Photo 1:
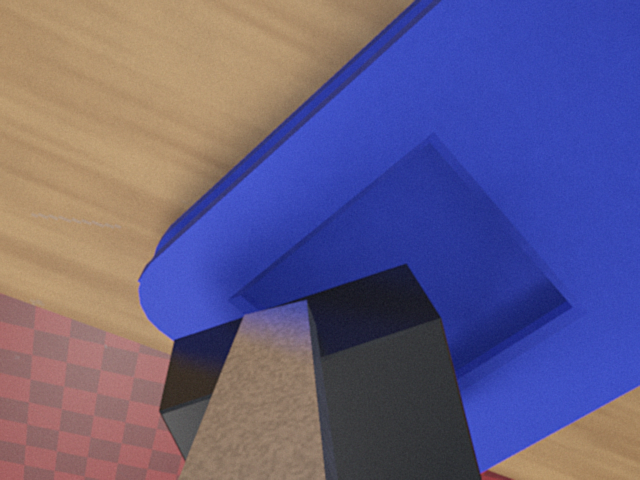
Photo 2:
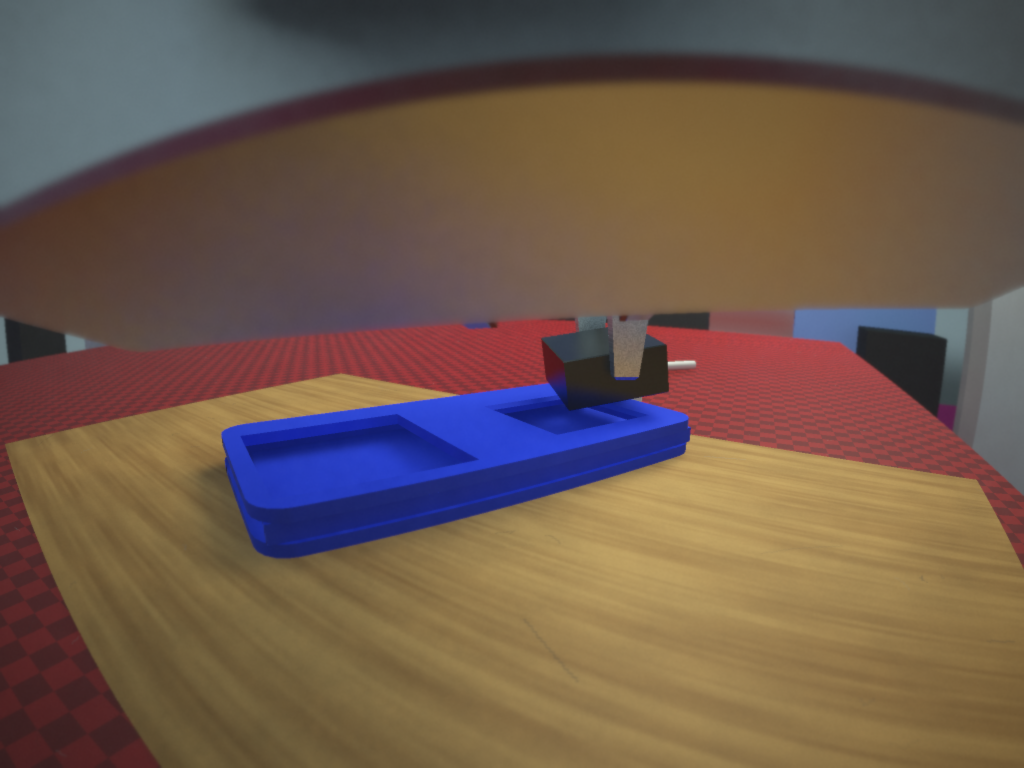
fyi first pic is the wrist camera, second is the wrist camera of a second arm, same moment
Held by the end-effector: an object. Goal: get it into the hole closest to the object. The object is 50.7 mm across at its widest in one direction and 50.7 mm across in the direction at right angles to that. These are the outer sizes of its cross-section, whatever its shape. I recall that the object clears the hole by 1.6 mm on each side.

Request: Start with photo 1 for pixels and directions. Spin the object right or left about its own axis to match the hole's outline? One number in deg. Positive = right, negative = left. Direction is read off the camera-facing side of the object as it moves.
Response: -26

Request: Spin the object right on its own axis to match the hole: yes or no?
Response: no

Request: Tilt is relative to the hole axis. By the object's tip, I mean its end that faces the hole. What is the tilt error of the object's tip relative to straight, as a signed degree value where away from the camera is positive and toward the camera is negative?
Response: +7°

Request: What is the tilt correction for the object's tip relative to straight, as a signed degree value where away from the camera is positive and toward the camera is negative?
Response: -7°

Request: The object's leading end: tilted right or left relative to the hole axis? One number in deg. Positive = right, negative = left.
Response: -8

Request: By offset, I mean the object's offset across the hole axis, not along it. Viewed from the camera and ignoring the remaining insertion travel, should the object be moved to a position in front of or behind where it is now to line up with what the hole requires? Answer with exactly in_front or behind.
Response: in_front

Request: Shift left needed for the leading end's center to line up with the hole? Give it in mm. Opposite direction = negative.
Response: -21

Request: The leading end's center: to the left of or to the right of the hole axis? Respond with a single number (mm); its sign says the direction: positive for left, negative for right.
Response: 21
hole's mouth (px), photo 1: [409, 306]
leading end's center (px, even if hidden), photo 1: [325, 394]
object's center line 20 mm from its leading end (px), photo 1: [338, 457]
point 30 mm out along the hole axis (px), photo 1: [430, 405]
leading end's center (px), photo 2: [604, 385]
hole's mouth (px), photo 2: [565, 410]
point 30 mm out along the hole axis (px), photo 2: [567, 350]
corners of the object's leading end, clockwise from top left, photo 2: [547, 380], [632, 365], [667, 392], [569, 410]
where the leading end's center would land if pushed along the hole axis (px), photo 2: [603, 404]
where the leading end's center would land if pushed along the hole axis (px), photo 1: [324, 364]

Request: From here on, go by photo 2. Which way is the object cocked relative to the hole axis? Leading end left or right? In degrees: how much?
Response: right, 7°

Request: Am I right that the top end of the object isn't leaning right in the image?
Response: Yes

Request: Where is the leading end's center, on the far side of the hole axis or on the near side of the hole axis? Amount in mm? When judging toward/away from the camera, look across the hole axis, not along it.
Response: far side, 17 mm
